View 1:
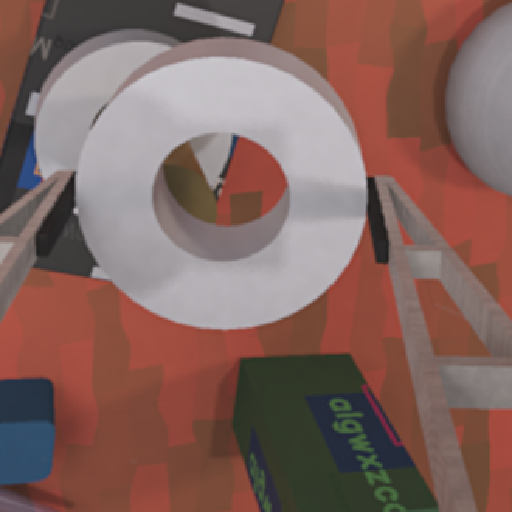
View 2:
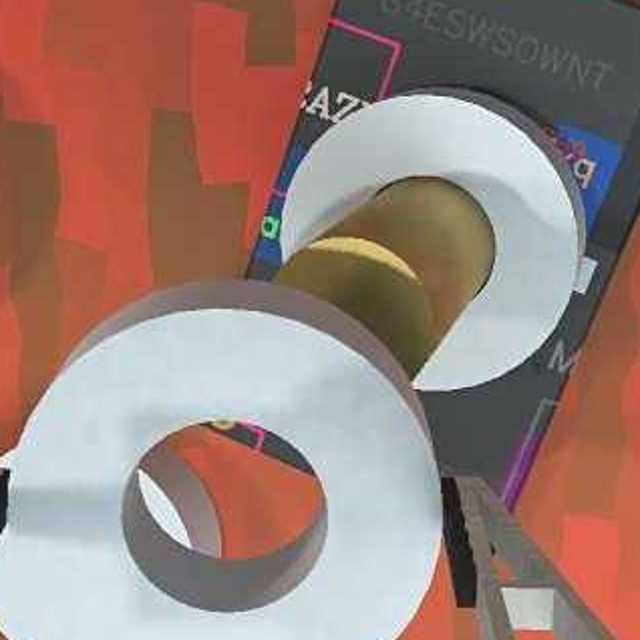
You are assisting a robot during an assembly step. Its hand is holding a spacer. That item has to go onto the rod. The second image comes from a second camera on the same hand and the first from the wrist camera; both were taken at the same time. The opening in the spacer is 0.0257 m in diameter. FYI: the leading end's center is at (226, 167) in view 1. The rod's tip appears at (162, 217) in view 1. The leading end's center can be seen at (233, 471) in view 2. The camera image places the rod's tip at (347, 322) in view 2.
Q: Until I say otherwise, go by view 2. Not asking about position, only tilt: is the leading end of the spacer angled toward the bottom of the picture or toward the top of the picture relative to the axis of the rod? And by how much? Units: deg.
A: 0°
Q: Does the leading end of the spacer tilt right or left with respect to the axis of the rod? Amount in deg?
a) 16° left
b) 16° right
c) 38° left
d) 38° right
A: a
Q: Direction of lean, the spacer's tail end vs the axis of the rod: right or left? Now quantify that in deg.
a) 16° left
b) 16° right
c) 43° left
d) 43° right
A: b
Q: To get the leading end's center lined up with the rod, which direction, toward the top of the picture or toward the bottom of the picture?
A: up
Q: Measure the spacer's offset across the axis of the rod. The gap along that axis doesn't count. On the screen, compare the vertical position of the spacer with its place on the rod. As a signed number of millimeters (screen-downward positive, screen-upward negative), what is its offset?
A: +17 mm
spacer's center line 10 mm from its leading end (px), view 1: (222, 187)
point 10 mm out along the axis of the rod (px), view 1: (168, 237)
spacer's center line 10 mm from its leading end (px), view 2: (227, 502)
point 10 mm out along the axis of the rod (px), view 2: (327, 342)
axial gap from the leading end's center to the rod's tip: 17 mm
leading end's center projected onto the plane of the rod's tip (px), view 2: (272, 429)
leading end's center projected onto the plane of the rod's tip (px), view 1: (211, 138)
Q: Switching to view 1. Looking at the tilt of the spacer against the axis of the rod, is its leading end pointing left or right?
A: right
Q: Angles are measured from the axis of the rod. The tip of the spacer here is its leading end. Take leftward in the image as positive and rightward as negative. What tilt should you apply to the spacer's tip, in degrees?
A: 15°
